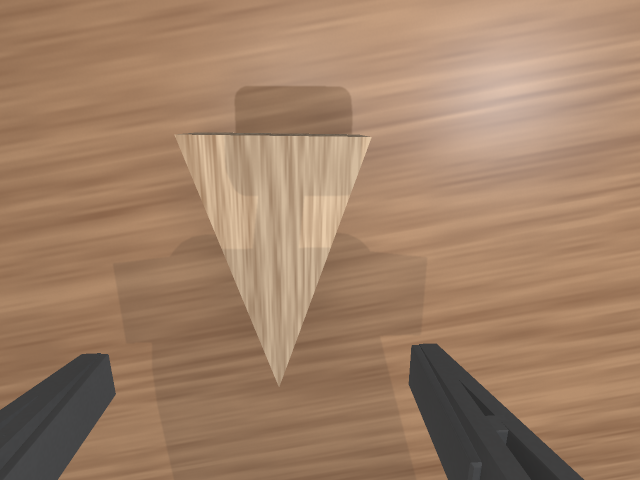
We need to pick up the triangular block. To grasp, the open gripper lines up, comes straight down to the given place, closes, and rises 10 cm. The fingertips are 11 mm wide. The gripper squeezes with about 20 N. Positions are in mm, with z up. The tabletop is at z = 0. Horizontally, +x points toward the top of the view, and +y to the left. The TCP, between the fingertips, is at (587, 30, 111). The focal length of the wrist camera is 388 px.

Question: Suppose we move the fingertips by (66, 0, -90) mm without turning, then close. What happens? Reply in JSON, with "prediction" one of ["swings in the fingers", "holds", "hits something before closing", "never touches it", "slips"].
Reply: {"prediction": "never touches it"}
